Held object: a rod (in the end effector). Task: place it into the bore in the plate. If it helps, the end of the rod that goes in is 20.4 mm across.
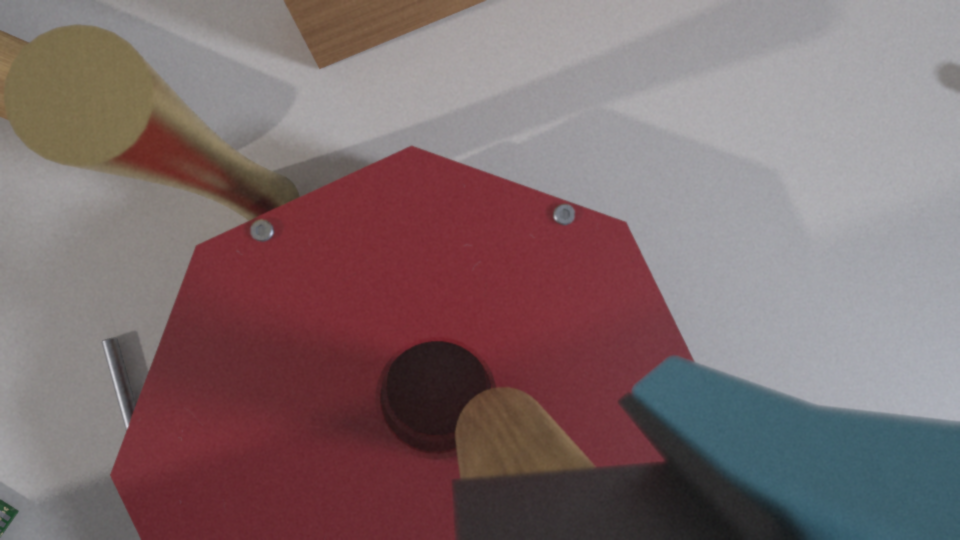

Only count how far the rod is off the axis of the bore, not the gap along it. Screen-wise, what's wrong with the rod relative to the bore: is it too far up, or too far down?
It's too far down on the screen.
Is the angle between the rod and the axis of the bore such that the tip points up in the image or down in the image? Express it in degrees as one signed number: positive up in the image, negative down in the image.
0.2
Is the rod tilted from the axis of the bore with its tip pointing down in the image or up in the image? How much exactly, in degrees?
0.2 degrees up
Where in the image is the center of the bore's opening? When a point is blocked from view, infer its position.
[436, 397]
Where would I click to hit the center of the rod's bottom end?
[501, 432]
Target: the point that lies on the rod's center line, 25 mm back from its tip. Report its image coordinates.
[517, 466]
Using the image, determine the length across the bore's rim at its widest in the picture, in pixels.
114
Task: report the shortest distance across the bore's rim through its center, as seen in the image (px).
112
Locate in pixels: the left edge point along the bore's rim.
[379, 398]
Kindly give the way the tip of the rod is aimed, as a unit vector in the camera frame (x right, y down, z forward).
[-0.07, 0.04, 1.00]
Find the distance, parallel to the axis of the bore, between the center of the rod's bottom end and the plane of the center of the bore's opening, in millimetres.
Can't tell exactly from nearly end-on: probably 2 to 17 mm. A side view would help.
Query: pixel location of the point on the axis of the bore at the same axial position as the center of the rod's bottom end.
[436, 402]
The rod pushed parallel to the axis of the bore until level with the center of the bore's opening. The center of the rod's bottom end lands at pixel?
[498, 426]
